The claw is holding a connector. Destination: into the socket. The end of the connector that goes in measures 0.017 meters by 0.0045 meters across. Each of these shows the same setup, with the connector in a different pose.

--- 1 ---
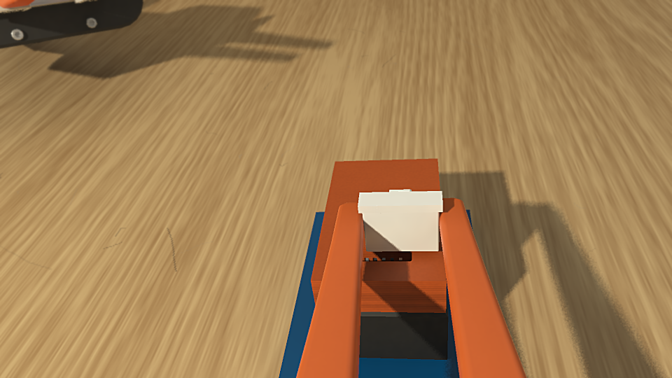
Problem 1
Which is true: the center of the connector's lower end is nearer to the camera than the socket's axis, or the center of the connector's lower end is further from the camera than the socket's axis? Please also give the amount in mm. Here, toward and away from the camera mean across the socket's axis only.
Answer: 1.0 mm further
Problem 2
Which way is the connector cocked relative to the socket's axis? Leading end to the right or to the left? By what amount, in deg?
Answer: 0°
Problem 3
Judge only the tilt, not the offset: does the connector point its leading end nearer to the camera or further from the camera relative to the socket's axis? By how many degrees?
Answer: 1° further
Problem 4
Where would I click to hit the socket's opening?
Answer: [375, 254]
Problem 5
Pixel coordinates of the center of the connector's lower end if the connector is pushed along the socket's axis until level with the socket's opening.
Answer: [402, 250]

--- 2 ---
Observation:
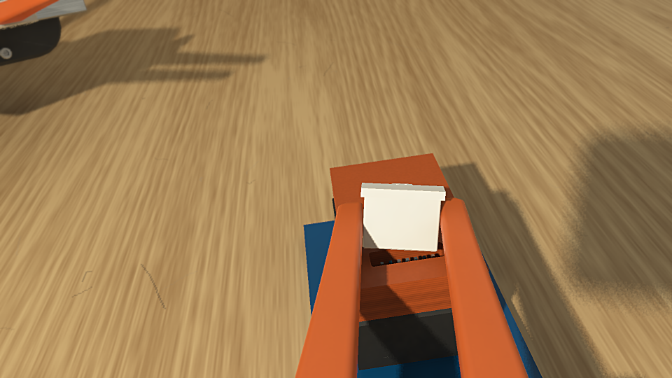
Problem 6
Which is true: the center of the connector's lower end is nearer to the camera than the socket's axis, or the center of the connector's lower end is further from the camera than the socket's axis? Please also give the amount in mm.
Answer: 0.8 mm further
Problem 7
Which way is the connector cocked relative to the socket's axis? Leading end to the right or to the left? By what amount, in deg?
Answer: 6° left
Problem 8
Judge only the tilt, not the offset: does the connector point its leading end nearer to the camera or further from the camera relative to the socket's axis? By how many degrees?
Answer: 21° nearer
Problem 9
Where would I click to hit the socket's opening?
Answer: [407, 254]
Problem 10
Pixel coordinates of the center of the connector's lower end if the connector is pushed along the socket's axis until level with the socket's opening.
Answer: [399, 252]

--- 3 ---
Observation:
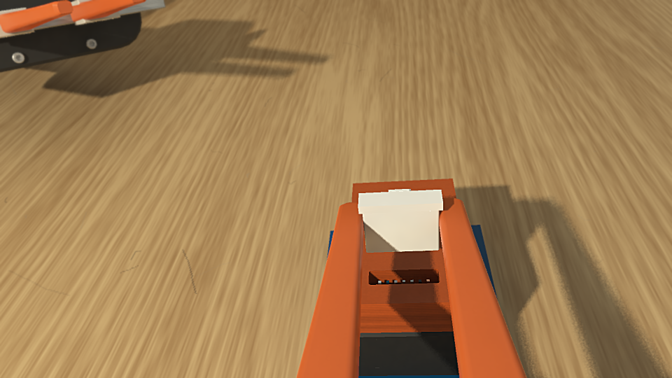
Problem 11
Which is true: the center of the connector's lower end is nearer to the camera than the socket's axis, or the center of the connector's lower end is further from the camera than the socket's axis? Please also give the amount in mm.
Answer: 0.0 mm
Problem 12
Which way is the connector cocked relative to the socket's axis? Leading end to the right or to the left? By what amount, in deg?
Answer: 0°
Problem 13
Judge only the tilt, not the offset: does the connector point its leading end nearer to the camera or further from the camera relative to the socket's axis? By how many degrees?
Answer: 0°
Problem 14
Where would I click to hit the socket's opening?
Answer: [403, 276]
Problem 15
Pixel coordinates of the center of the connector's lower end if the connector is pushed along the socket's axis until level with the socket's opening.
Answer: [403, 276]

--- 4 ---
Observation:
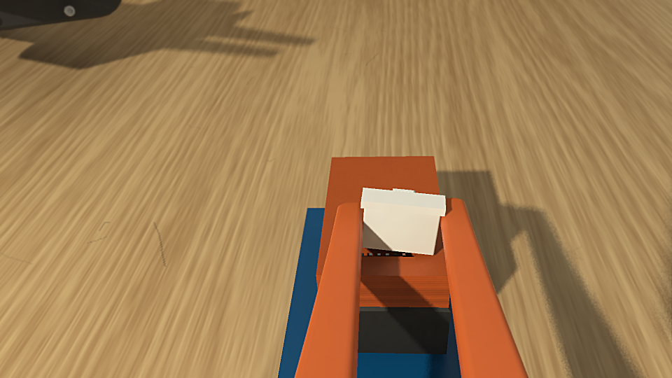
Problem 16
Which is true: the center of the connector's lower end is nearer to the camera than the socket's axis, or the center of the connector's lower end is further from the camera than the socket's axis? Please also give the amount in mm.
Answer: 0.1 mm nearer
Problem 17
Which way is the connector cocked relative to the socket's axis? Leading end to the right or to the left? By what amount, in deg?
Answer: 5° left
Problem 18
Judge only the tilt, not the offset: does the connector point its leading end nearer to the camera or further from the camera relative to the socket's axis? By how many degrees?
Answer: 0°
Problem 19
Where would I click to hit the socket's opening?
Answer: [378, 249]
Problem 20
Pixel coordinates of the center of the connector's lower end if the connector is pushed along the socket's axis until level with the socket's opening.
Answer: [397, 250]

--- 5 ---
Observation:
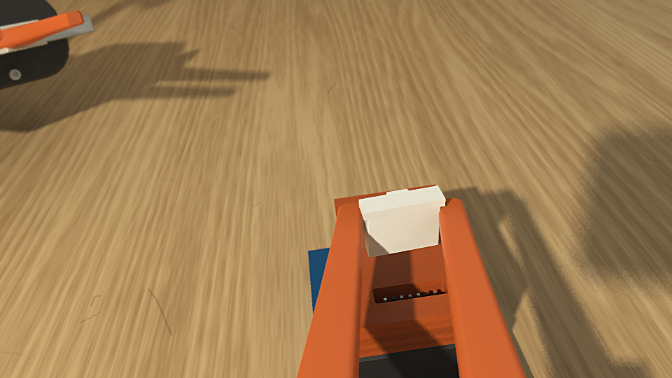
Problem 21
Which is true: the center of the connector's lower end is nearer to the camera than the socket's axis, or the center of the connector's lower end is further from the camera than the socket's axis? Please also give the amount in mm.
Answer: 6.6 mm further
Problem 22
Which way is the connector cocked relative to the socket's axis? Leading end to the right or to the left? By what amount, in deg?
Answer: 2° left
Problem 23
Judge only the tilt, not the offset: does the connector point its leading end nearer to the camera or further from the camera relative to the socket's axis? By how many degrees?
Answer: 3° further
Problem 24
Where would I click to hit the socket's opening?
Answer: [409, 291]
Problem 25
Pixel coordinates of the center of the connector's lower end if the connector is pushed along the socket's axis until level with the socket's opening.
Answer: [402, 271]

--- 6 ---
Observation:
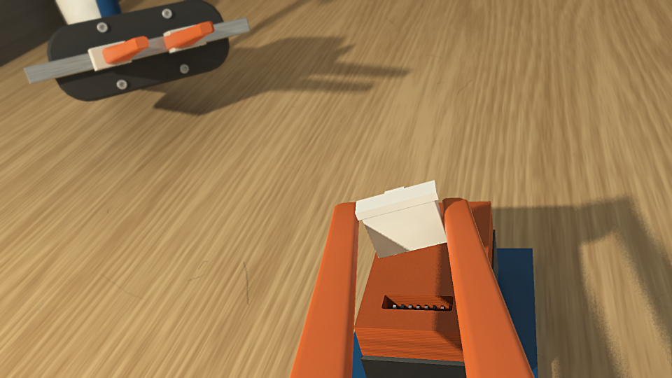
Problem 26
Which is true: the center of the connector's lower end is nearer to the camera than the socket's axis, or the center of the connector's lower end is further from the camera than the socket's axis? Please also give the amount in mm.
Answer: 2.8 mm further
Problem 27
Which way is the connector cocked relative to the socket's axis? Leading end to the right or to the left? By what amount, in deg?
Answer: 8° right
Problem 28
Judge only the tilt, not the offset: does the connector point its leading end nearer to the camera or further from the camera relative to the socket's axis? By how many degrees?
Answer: 3° nearer
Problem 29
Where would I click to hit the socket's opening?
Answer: [417, 302]
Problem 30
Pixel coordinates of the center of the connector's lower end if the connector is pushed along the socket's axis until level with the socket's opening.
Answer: [422, 293]
